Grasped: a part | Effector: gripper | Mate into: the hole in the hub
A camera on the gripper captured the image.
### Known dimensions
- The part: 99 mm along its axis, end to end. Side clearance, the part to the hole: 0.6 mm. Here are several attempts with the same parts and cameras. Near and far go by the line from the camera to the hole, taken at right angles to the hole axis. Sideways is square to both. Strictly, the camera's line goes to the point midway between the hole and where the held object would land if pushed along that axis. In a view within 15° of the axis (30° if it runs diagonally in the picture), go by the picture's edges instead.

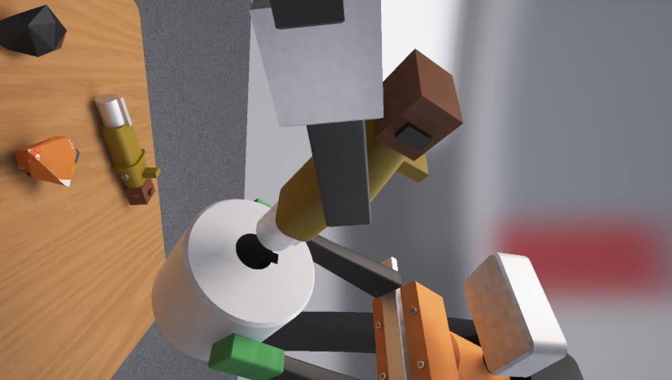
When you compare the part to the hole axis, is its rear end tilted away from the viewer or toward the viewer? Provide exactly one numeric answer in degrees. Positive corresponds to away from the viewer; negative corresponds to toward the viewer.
-4
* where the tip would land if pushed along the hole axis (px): [258, 249]
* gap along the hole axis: 14 mm

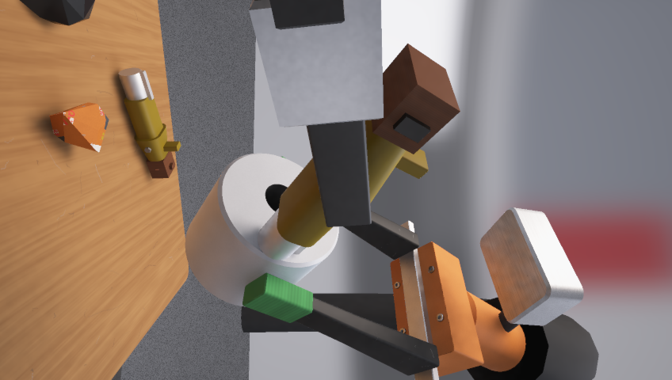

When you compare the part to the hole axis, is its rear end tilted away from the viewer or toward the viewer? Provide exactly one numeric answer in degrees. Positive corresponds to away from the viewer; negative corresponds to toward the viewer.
0
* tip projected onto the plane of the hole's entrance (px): [274, 243]
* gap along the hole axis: 0 mm

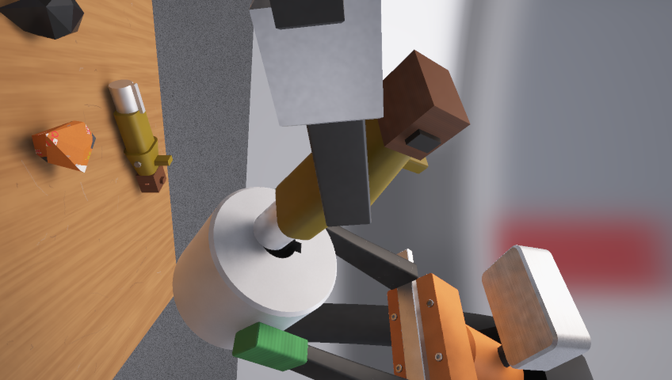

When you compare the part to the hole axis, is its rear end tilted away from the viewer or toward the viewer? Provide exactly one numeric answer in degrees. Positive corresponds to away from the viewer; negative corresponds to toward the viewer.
-3

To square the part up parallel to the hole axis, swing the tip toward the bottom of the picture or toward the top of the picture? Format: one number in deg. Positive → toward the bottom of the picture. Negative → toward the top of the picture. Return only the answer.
3
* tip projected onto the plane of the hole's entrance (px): [266, 235]
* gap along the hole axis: 3 mm

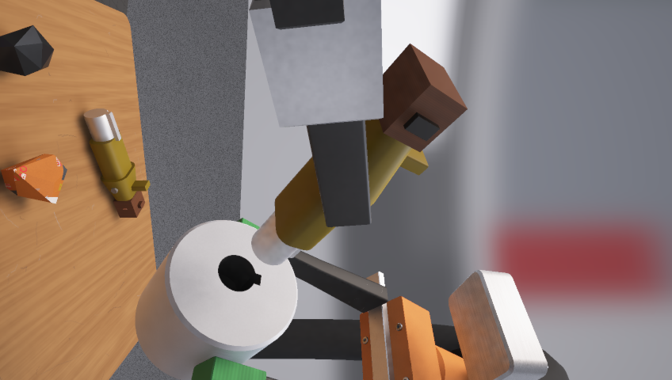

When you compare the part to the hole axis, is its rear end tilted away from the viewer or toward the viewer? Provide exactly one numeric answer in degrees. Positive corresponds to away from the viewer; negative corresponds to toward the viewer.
3

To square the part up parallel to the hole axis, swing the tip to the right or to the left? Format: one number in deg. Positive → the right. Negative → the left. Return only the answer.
0
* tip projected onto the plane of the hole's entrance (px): [242, 274]
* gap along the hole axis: 26 mm
